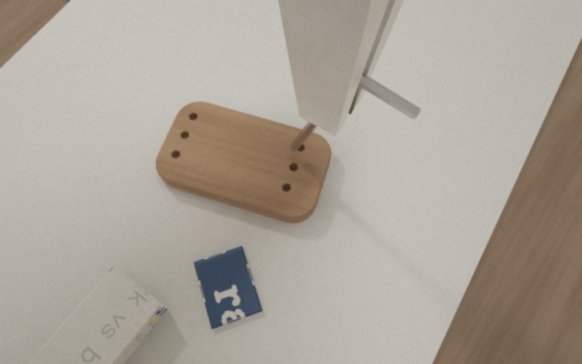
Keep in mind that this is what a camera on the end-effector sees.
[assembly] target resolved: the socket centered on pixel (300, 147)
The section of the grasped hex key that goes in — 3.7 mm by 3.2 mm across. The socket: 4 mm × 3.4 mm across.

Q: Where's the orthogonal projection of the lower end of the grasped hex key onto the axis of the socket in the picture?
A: (300, 141)

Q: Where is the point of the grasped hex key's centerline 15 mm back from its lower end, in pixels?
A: (304, 133)

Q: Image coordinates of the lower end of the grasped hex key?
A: (293, 147)

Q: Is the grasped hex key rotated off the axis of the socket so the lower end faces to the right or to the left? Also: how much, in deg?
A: 15.4° left

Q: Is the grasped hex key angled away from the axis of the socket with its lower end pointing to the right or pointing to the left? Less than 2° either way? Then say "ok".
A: Left

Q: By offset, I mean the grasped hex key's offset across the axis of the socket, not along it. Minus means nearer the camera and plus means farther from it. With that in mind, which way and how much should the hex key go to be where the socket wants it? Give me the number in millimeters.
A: +2.5 mm

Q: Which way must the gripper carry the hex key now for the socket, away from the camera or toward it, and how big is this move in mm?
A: Away from the camera, 2.5 mm.

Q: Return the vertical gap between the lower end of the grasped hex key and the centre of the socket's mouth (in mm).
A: 5.0

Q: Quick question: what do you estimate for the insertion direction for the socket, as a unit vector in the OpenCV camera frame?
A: [0.00, 0.38, 0.93]

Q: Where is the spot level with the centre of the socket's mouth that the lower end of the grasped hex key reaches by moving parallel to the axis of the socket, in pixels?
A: (293, 152)

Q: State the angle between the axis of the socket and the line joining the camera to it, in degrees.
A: 26.6

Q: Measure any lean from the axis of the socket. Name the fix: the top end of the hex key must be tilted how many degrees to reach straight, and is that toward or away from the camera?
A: 6.0 degrees away from the camera

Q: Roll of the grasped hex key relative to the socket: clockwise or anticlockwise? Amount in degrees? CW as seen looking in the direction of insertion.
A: Can't tell exactly from this view: somewhere between 34.0° clockwise and 4.0° clockwise. A closer look or another angle would help.

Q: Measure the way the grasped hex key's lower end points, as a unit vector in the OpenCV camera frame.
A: [-0.27, 0.26, 0.93]
